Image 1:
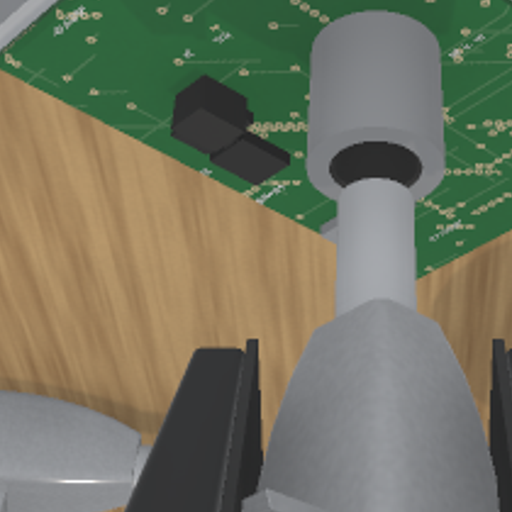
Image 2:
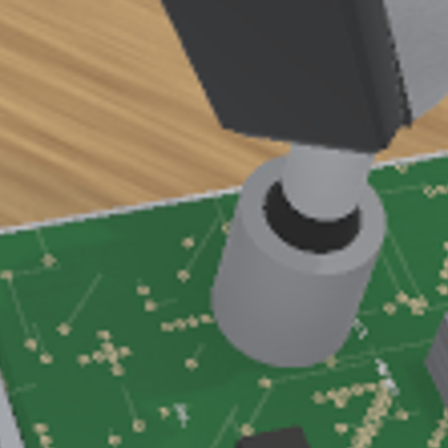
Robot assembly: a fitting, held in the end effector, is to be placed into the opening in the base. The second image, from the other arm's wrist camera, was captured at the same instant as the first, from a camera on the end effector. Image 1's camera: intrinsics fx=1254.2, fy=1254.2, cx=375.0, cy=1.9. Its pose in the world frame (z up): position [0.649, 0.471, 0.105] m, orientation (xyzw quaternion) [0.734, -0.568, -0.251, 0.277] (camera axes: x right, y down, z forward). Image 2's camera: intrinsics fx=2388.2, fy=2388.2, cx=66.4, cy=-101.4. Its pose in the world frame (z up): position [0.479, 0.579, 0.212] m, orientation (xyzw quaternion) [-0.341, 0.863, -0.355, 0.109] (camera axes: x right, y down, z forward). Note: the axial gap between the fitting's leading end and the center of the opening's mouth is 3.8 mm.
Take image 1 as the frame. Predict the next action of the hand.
It's lined up and straight, so slide it straight in.
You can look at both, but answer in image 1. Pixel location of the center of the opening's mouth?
(375, 169)
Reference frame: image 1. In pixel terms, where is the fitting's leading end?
(375, 199)
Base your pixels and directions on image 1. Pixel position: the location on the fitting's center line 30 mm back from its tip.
(375, 486)
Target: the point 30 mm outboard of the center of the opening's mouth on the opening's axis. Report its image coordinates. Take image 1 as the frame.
(375, 444)
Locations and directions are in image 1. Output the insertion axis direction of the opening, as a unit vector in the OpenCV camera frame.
[0.00, -0.73, 0.68]
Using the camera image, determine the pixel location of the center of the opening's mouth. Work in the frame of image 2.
(312, 212)
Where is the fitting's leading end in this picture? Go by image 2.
(320, 189)
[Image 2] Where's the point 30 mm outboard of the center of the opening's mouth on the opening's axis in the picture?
(379, 9)
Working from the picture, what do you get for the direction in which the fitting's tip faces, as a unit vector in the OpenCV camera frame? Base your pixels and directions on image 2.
[-0.13, 0.70, 0.70]
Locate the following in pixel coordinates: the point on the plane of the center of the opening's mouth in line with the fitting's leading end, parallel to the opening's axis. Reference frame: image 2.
(312, 212)
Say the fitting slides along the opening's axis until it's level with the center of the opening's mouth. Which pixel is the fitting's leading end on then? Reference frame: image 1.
(375, 169)
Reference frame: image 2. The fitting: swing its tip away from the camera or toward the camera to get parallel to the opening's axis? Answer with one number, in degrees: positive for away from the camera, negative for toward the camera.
0
